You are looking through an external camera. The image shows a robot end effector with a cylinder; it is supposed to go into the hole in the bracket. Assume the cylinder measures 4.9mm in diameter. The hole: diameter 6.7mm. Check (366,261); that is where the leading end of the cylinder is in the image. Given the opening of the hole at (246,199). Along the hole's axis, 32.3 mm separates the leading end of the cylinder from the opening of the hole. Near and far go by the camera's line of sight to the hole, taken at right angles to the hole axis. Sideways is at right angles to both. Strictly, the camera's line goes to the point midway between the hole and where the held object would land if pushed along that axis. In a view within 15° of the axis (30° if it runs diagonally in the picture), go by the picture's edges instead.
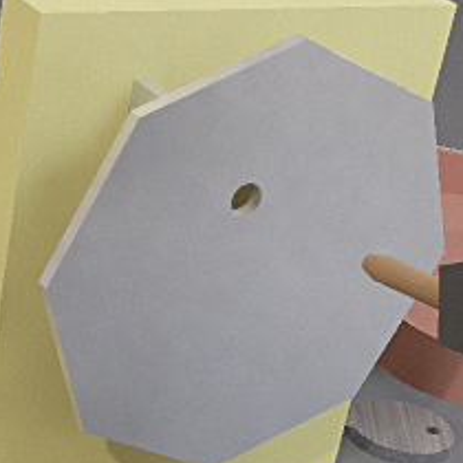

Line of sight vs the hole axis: 42°
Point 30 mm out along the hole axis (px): (337,270)
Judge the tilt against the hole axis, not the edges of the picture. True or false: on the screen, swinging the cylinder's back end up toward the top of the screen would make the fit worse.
True
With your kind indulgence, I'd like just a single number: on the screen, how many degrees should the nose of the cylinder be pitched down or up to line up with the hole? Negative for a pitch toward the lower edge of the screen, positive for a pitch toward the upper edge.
+11°
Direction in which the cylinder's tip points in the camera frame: [-0.70, -0.44, 0.56]
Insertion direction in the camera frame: [-0.41, -0.51, 0.76]
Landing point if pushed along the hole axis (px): (266,186)
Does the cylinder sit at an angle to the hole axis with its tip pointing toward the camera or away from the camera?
Toward
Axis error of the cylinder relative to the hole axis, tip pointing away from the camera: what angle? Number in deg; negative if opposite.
-18
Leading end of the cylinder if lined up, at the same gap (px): (345,275)
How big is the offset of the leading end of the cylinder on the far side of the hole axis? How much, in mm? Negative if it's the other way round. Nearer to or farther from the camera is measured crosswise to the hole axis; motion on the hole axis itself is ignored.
1.9
